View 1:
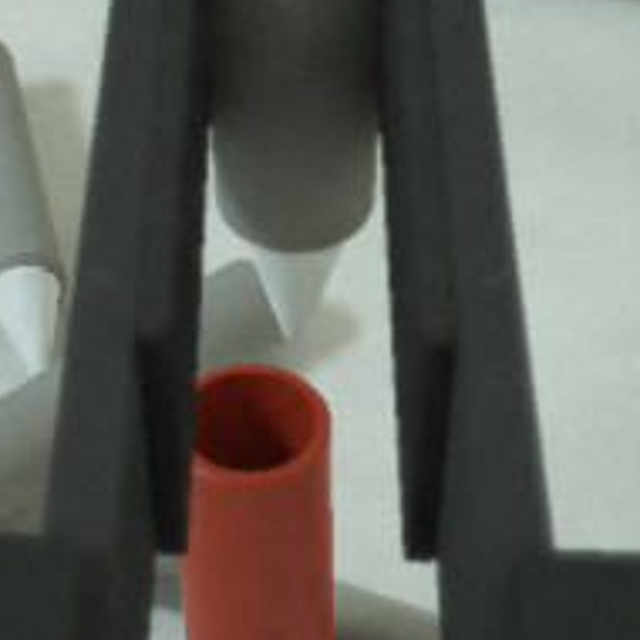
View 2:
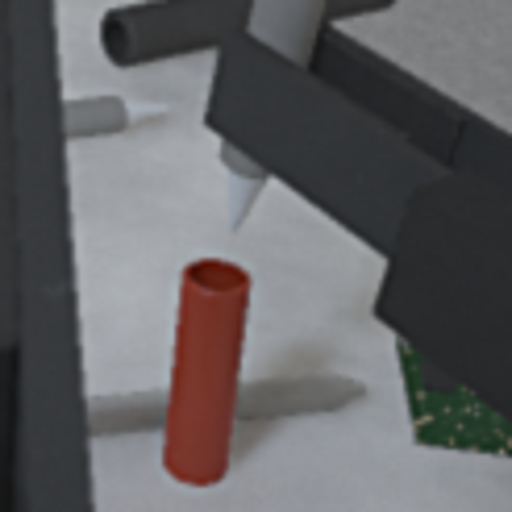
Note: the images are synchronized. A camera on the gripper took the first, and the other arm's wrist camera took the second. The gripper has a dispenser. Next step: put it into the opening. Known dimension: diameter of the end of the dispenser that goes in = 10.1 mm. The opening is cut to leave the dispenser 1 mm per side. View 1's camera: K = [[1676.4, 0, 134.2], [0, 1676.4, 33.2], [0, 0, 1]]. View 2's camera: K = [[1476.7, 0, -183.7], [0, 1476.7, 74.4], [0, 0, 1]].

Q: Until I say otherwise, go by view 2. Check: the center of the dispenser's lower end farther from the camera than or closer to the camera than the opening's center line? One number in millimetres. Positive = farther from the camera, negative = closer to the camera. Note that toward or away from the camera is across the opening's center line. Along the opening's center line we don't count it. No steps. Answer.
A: +3.6

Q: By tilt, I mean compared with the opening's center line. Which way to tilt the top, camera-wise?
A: Away from the camera.

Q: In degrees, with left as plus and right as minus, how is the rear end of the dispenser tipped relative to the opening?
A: -6°

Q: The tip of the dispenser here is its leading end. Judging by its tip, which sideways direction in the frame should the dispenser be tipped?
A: Right

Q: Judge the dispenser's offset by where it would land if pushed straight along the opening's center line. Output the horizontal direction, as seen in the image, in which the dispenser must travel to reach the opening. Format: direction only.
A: left

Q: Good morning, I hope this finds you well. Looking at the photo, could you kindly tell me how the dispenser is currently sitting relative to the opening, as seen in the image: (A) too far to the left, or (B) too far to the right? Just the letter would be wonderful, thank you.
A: B
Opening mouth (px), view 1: (249, 420)
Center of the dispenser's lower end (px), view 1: (294, 331)
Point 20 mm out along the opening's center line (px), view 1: (242, 254)
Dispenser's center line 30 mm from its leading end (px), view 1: (294, 79)
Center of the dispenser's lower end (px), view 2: (233, 227)
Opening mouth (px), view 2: (216, 275)
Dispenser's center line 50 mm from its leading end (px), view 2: (283, 25)
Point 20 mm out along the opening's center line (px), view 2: (225, 195)
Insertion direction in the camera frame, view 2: [0.02, 0.90, 0.43]
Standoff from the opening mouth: 10.3 mm
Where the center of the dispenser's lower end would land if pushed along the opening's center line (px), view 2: (228, 268)
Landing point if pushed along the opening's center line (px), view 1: (296, 414)
